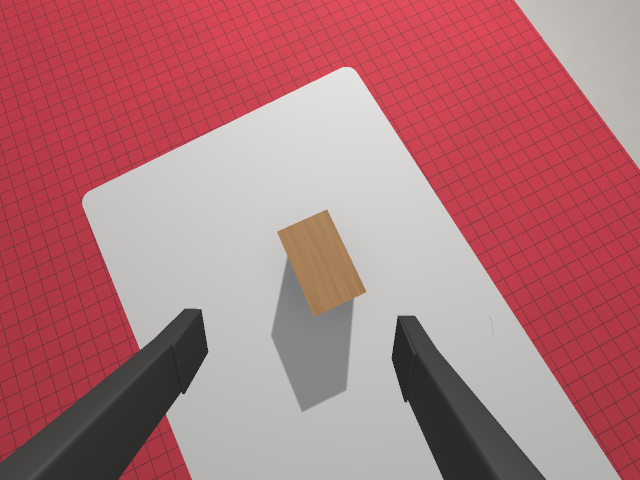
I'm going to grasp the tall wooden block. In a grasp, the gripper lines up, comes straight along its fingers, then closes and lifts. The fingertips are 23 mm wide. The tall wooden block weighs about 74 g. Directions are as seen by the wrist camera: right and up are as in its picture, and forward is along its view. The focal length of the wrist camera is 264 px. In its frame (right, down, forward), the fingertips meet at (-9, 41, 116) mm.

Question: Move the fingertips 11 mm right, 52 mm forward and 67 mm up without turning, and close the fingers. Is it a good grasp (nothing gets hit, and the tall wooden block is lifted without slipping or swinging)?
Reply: No

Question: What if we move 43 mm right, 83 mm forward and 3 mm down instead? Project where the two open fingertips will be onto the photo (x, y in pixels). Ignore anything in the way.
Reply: (309, 296) and (420, 300)

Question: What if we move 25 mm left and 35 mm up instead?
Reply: (149, 250) and (337, 256)

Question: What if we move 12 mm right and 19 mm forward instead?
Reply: (245, 318) and (407, 323)

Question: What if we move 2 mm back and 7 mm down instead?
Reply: (203, 348) and (395, 354)
